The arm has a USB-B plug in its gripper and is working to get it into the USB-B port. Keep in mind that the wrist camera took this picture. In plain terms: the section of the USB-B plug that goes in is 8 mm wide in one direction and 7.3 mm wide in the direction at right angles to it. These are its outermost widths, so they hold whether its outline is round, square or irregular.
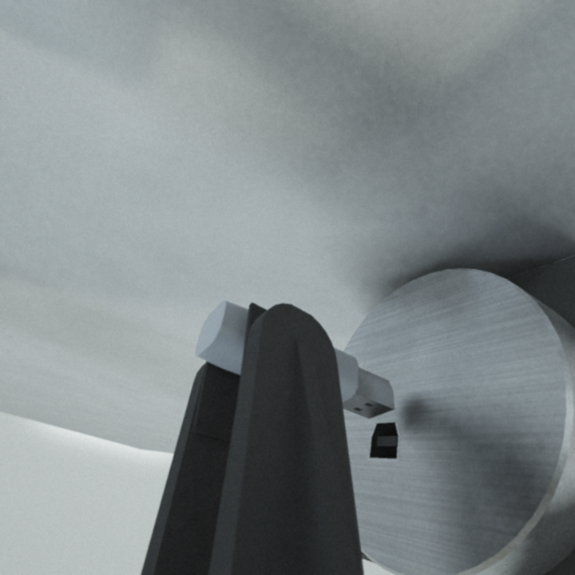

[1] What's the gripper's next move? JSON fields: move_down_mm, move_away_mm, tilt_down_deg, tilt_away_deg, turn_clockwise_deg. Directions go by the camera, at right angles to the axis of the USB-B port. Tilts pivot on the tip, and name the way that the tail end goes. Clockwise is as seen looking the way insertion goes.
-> {"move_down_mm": 8.4, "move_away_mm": 0.7, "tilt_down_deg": 0, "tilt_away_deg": 0, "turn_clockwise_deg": 12}
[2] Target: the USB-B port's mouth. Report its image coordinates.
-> [384, 440]
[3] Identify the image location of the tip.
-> [381, 399]
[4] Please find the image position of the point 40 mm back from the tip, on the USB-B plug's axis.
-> [228, 335]
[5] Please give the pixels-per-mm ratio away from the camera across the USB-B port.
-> 3.1
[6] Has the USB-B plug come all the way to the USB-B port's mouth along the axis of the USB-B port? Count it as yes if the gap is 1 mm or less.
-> No
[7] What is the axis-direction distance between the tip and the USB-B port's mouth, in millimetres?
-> 5 mm
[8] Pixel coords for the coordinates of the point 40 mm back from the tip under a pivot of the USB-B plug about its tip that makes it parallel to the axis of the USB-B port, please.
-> [228, 335]
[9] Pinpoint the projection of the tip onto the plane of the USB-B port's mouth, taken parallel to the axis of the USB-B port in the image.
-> [397, 405]
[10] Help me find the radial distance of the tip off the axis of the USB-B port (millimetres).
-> 8 mm
